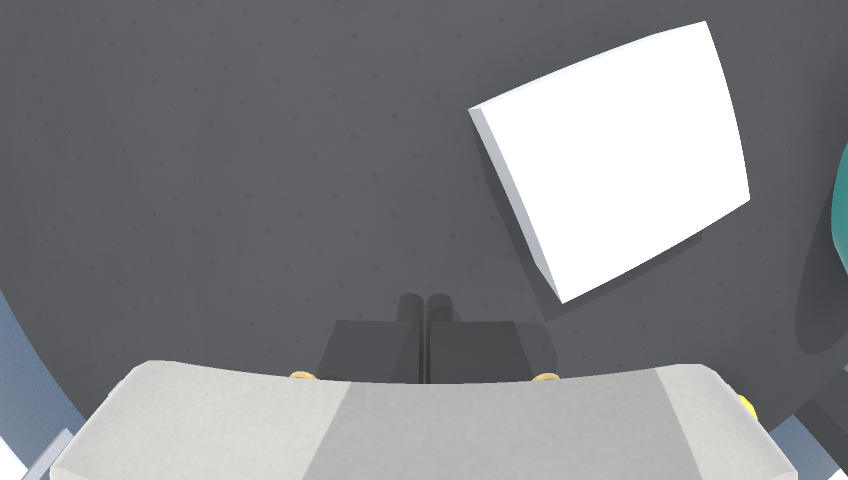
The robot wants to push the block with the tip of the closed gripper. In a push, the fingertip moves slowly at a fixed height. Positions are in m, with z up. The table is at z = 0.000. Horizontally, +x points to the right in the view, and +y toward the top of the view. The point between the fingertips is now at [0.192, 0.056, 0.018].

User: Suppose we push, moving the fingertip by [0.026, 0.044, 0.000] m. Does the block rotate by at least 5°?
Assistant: Yes.

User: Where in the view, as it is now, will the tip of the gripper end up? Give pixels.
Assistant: [536, 154]

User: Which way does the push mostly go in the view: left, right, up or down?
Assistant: up

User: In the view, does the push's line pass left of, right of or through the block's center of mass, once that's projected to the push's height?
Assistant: Left of it

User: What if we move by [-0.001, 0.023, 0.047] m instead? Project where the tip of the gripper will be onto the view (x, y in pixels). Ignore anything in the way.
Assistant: [416, 351]

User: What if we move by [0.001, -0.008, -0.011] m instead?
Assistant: [427, 323]

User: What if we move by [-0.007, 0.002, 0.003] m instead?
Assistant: [398, 317]

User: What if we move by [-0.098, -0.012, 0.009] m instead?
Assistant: [128, 344]
